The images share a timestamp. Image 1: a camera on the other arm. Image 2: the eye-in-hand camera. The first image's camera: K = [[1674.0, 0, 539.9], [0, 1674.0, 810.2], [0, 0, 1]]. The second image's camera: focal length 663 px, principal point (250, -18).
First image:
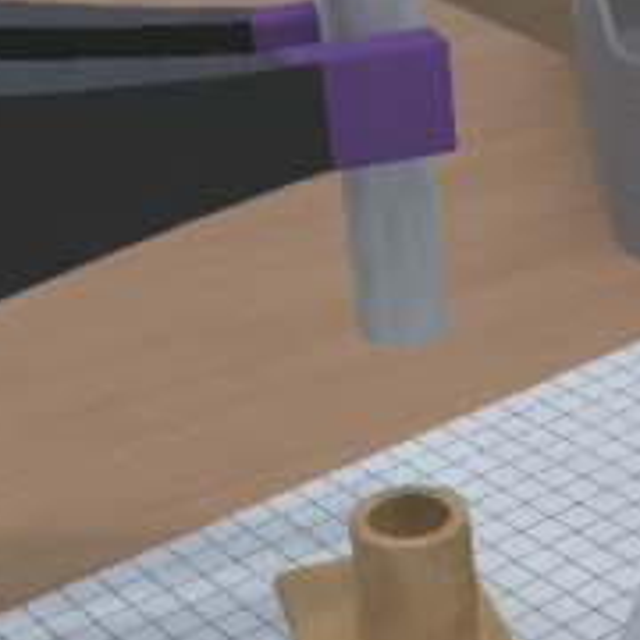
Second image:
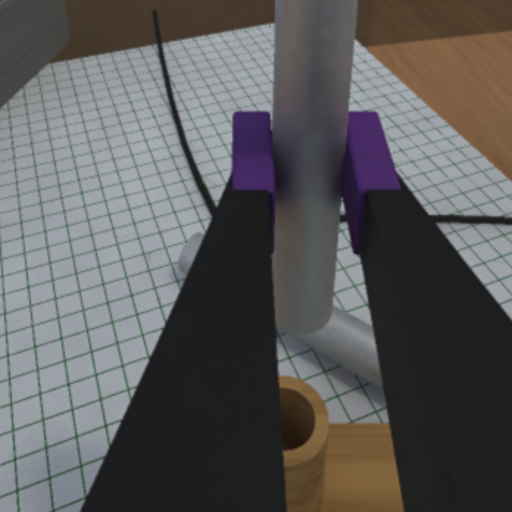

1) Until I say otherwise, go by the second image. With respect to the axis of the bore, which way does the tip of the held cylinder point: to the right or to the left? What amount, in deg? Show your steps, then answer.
Tip at (300, 305)
50 mm back along its center line: (309, 131)
If it were straight, that would be at (309, 131)
The difference has a component of 0.0 px to the right
At about 4.91 px/mm, that's 0.0 / 4.91 = 0.0 mm
Its upper end leans asin(0.0 / 50) = 0° that way
Answer: 0°

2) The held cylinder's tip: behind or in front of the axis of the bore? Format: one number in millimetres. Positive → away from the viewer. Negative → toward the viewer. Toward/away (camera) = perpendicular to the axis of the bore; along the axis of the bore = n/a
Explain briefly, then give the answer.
The second image: tip at (300, 305), bore at (284, 417)
The first image: tip at (402, 327), bore at (408, 516)
Let g be the gap along the axis, d the offset away from the second image's camera, and s the offset to the right in the second image
s ≈ 2.5 mm
In the second image it looks 22.5 mm out along the axis: 0.54 g + 0.84 d - 0.01 s = 22.5
In the first image it looks 31.9 mm out along the axis: 0.87 g + 0.05 d - 0.5 s = 31.9
Solving: g = 38.0 mm, d = 2.4 mm
Answer: 2.4
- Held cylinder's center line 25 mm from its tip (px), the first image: (386, 181)
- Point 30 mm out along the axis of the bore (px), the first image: (391, 366)
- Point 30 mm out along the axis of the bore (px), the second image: (287, 336)
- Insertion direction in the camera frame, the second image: [-0.01, 0.91, 0.41]
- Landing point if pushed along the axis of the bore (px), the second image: (294, 410)
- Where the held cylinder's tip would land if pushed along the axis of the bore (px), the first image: (423, 520)
